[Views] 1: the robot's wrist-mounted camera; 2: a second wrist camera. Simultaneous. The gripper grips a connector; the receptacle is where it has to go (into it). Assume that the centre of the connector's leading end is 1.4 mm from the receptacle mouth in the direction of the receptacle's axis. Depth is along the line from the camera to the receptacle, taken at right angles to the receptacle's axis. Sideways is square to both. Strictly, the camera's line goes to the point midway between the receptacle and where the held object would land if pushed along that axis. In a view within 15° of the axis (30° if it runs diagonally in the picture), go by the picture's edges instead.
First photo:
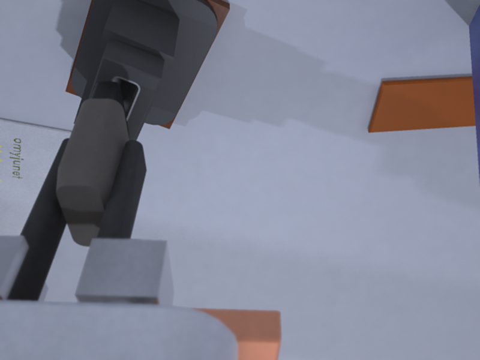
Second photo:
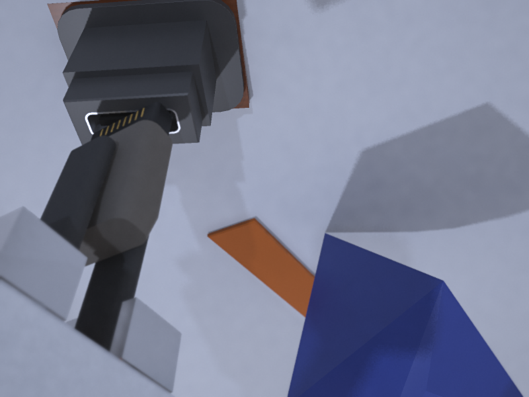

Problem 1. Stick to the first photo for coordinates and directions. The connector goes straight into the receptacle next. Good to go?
Not yet. Turn the connector 25° clockwise, as seen from its rear end. Then guide it straight in.
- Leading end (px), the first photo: [114, 115]
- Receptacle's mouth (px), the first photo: [115, 112]
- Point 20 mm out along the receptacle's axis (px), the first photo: [102, 159]
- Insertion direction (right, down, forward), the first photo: [-0.02, -0.70, 0.71]
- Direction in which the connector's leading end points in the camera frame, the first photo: [-0.02, -0.70, 0.71]
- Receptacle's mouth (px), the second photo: [133, 123]
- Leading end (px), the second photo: [132, 126]
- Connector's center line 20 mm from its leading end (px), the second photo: [116, 181]
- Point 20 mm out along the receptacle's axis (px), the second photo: [117, 177]
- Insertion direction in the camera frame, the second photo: [0.01, -0.73, 0.69]
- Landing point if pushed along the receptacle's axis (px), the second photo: [133, 123]
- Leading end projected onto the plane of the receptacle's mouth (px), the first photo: [115, 112]
